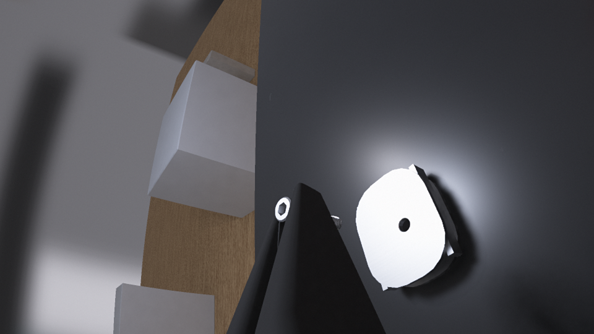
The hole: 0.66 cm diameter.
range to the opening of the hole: 15.4 cm
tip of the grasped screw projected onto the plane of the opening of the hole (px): (412, 239)
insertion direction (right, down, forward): [0.79, 0.27, 0.55]
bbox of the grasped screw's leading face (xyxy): [331, 217, 342, 231]
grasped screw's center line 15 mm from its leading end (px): (306, 215)
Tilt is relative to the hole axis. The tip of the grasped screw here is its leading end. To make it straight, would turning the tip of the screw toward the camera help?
Yes
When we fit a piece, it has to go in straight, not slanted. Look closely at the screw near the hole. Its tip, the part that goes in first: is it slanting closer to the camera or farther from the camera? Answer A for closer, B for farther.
B
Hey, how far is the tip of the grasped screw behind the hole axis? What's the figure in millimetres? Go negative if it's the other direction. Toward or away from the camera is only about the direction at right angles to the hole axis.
-7
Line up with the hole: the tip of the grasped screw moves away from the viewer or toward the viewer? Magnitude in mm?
7 mm away
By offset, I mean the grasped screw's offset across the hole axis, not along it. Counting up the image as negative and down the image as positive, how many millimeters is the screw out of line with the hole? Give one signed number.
+6 mm
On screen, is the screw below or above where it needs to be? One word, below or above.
below
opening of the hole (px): (404, 224)
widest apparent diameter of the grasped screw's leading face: 14 px
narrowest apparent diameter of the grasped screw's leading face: 10 px
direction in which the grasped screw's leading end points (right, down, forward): [0.74, 0.30, 0.60]
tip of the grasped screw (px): (337, 224)
